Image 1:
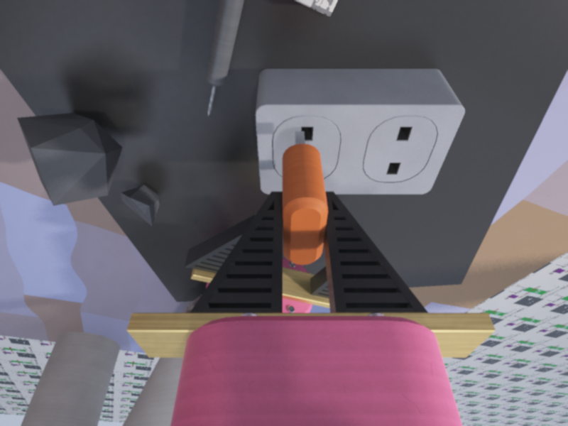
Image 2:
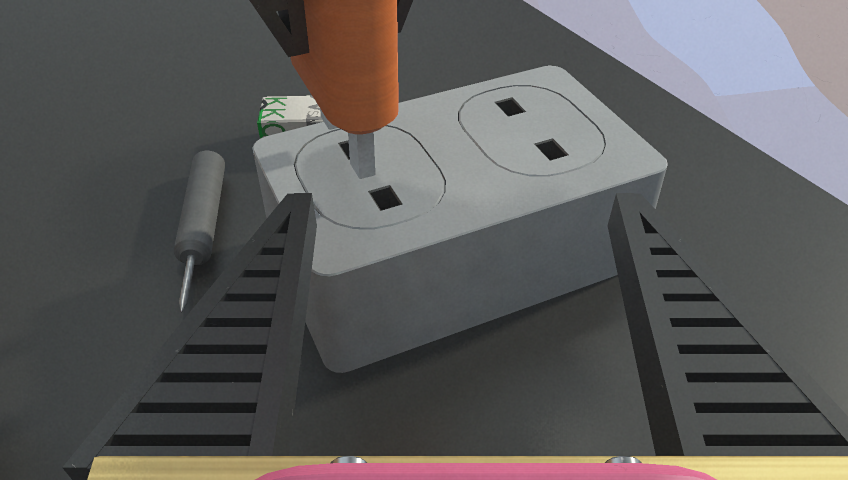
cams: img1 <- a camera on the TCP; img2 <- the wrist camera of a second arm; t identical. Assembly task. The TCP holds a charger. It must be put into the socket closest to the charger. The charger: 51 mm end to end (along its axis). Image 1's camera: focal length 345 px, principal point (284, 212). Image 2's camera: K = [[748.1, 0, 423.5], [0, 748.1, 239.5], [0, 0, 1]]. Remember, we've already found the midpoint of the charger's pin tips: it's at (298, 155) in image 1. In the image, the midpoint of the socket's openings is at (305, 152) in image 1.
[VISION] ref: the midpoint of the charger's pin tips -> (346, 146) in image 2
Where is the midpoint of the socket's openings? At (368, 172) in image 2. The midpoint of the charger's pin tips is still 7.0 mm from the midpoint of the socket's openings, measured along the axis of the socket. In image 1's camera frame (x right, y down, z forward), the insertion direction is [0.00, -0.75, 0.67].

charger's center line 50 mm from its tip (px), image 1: (304, 237)
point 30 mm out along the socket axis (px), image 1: (308, 194)
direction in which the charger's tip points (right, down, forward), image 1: [-0.02, -0.75, 0.67]
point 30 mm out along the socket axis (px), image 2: (361, 66)
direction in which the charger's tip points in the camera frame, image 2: [-0.01, 0.73, 0.68]
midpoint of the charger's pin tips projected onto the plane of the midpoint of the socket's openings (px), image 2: (349, 168)
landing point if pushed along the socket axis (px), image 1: (298, 146)
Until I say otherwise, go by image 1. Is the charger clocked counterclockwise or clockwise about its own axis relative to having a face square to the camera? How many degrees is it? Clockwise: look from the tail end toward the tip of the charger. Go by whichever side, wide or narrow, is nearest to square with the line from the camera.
clockwise, 5°
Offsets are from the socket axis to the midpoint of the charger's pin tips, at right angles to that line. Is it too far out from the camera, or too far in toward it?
Too far in toward the camera, 3.8 mm.
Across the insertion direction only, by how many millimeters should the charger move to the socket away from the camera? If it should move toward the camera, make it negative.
+3.8 mm
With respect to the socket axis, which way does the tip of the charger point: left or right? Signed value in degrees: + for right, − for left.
-1
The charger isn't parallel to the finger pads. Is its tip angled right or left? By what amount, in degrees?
left, 1°
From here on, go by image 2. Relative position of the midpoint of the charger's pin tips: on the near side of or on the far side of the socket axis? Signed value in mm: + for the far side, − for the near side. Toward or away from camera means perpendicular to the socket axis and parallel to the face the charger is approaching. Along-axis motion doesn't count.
2.1
